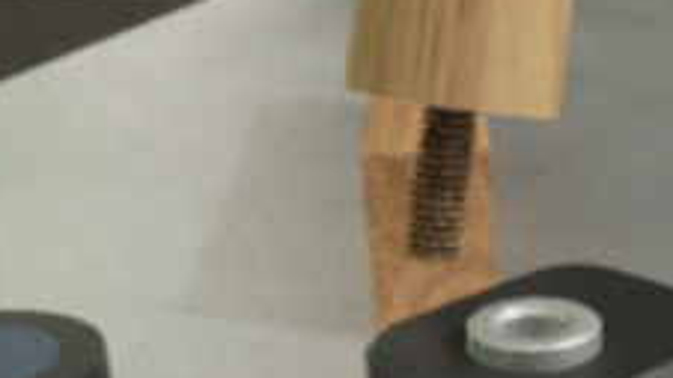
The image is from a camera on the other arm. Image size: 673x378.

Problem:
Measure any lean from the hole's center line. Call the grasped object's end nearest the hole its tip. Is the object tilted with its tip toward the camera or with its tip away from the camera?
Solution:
It's tilted 11° with its tip toward the camera.

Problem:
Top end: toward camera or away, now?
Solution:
away

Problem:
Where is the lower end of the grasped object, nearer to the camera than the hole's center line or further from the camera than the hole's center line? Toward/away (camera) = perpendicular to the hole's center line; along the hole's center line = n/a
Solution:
further

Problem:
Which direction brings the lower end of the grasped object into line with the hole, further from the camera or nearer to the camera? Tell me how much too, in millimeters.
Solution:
nearer, 20.1 mm

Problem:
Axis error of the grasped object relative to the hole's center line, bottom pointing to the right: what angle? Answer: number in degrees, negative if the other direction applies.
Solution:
-10

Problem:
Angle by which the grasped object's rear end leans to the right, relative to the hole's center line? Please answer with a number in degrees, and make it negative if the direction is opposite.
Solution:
10

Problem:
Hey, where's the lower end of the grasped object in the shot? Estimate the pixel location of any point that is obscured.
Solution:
[433, 258]

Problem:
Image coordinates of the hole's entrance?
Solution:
[533, 321]

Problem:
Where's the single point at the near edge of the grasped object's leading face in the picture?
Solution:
[433, 263]

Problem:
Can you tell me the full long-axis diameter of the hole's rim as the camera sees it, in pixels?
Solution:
72 px

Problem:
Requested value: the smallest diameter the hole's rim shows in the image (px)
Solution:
27 px

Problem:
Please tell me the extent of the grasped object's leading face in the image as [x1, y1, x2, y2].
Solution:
[403, 253, 462, 264]

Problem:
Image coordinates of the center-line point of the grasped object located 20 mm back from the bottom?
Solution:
[451, 101]

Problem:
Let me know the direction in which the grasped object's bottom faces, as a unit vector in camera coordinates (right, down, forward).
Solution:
[-0.14, 0.95, 0.29]

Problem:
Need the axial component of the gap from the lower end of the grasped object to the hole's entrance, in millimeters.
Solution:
1.0 mm

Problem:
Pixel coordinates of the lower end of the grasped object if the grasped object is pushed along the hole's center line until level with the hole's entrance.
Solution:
[433, 266]

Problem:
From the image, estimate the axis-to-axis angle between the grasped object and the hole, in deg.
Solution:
15°
